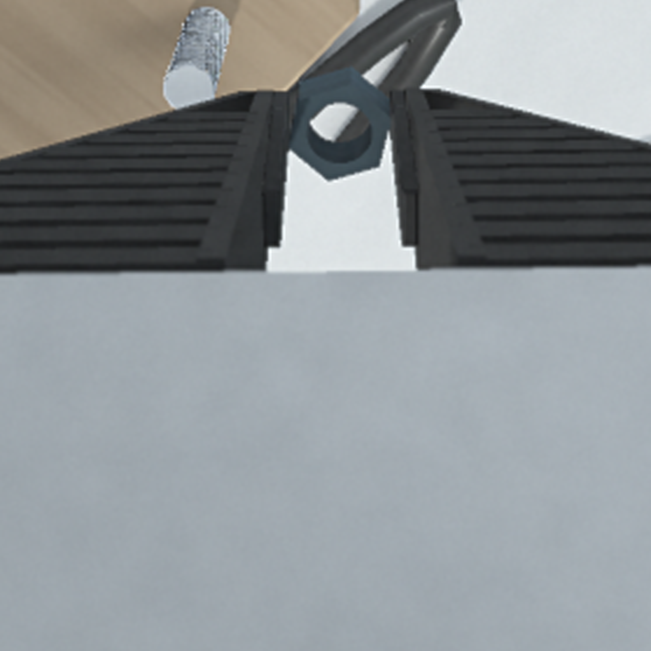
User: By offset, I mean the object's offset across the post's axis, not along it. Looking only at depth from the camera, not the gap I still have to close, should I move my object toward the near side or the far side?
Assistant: Toward the far side.
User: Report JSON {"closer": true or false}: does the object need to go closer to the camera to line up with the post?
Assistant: {"closer": false}
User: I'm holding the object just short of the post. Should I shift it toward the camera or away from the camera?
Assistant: I should shift it away from the camera.
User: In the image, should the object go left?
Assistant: Yes
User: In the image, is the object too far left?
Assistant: No
